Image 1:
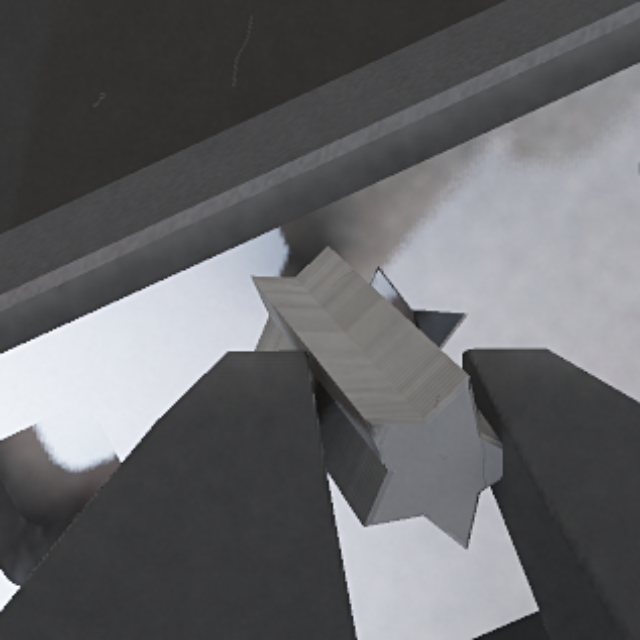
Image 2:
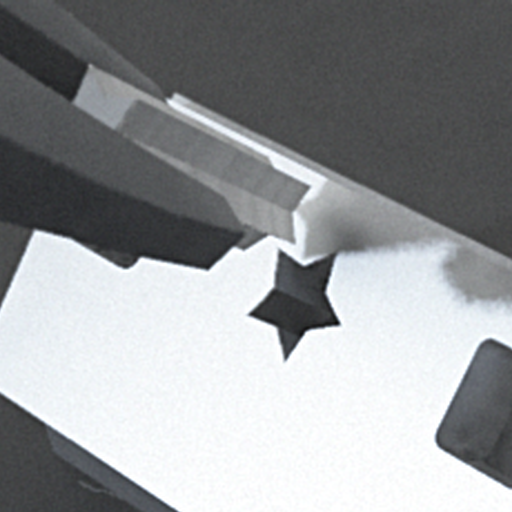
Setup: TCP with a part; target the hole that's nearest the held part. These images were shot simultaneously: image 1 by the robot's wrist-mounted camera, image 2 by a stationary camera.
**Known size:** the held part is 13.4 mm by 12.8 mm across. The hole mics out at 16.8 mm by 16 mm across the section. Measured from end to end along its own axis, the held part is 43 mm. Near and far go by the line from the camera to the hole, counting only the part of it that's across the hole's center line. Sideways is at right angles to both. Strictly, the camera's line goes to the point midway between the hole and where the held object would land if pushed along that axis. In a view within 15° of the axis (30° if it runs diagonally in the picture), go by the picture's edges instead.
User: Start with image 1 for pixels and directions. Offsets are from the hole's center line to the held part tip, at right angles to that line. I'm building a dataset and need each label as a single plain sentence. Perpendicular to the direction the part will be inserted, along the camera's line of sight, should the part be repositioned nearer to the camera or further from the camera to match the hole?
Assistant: It should be repositioned further from the camera.
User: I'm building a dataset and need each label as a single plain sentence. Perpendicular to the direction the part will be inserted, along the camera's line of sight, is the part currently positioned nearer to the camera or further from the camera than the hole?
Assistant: It is positioned nearer to the camera.
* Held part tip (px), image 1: [306, 312]
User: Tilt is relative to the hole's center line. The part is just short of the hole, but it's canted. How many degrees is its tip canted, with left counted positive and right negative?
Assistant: +10°
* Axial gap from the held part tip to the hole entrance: 7 mm
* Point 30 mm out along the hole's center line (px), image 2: [156, 239]
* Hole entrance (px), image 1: [387, 350]
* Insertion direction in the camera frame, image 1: [-0.03, -0.23, 0.97]
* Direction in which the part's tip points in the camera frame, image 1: [-0.19, -0.16, 0.97]
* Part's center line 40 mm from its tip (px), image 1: [428, 453]
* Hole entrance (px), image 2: [296, 300]
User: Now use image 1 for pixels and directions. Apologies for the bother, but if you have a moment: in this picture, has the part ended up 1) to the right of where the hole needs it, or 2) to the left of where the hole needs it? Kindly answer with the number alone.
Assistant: 2
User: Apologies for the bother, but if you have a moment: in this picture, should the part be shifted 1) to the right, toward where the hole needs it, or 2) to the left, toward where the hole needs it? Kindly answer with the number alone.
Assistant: 1
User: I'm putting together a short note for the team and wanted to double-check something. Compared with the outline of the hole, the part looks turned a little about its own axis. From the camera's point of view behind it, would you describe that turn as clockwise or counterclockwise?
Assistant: Clockwise
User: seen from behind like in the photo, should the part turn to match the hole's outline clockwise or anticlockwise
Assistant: anticlockwise
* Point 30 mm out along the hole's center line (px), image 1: [429, 471]
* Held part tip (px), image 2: [270, 208]
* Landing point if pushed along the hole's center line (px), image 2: [300, 223]
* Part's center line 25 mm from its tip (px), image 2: [172, 162]
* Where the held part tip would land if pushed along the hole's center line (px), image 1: [301, 290]
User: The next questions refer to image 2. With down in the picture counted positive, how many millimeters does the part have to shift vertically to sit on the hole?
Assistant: 10 mm
